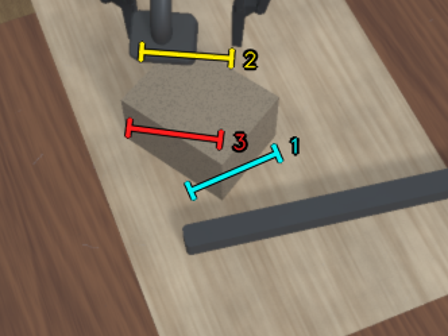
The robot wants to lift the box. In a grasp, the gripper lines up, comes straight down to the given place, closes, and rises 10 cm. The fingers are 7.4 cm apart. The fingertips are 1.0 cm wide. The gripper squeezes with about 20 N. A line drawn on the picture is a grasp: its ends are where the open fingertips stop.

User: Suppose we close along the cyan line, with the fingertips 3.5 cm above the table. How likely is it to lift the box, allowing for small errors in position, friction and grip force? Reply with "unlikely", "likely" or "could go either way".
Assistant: unlikely
